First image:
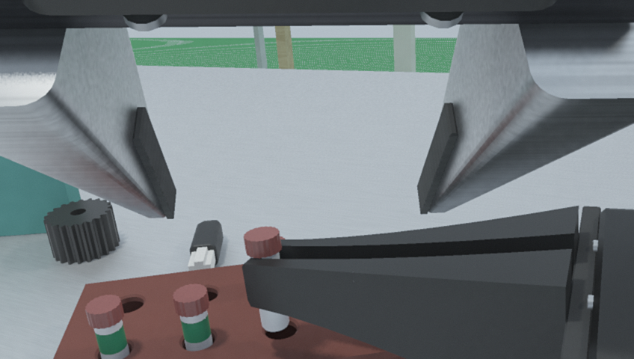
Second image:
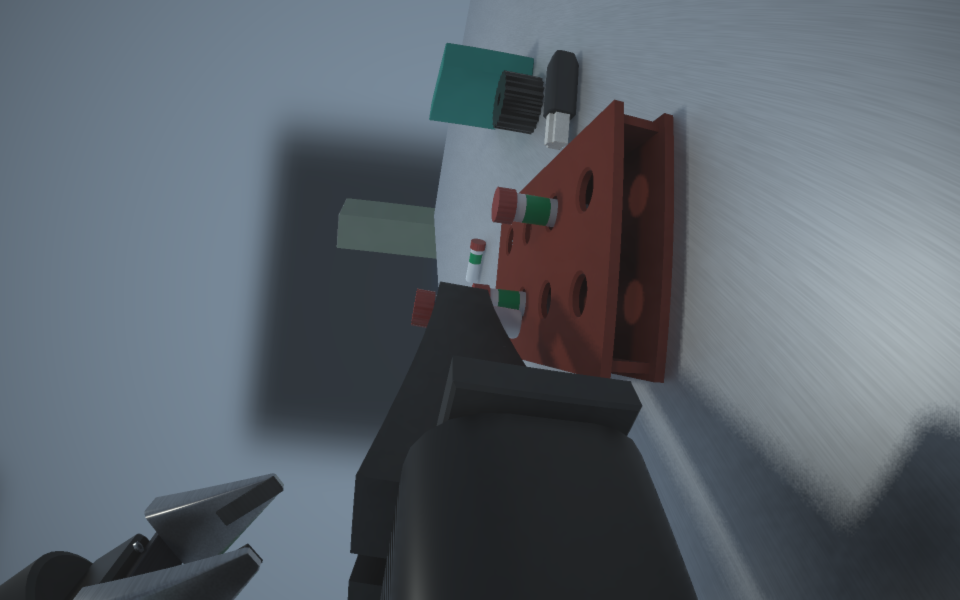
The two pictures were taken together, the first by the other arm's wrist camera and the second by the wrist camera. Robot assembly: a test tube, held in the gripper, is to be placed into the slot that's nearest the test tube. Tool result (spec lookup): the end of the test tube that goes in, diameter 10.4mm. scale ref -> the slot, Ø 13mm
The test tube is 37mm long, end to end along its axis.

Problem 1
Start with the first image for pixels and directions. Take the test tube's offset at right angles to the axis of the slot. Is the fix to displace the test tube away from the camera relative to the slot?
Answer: Yes
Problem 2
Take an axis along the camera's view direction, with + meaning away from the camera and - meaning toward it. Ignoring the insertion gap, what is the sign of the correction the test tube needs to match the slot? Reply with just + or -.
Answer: +
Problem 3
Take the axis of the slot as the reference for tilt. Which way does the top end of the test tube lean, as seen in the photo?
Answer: Left
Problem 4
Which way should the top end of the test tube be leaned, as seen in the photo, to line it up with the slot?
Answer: Right
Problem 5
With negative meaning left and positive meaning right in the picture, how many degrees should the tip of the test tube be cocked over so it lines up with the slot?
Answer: -2°
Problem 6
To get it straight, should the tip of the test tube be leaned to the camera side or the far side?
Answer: Lean it 4° to the far side.
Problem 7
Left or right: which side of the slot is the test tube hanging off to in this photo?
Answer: left
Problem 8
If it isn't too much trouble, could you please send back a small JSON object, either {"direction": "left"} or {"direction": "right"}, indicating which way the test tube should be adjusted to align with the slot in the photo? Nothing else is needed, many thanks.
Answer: {"direction": "right"}
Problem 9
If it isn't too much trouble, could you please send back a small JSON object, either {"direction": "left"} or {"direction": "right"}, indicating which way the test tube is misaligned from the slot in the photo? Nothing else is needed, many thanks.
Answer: {"direction": "left"}
